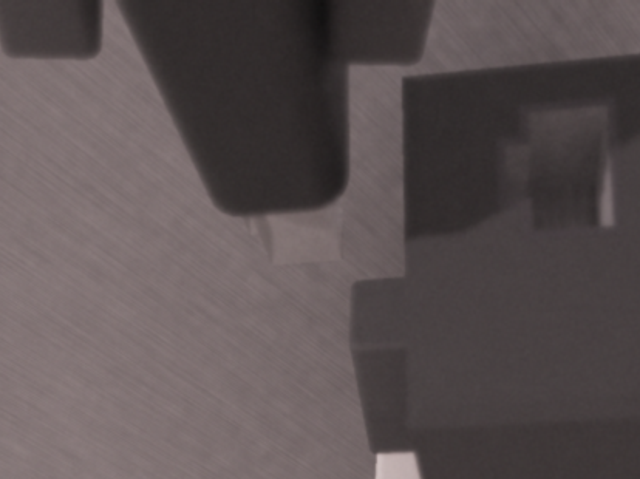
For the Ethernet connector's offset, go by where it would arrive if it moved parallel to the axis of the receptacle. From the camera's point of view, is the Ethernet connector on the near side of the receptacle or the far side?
The near side.

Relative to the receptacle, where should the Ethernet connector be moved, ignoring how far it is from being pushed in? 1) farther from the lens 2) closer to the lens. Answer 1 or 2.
1

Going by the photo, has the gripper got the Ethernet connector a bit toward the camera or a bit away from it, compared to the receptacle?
A bit toward the camera, 1 mm.

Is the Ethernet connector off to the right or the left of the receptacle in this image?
The left

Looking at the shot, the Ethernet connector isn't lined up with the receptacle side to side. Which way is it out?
Left
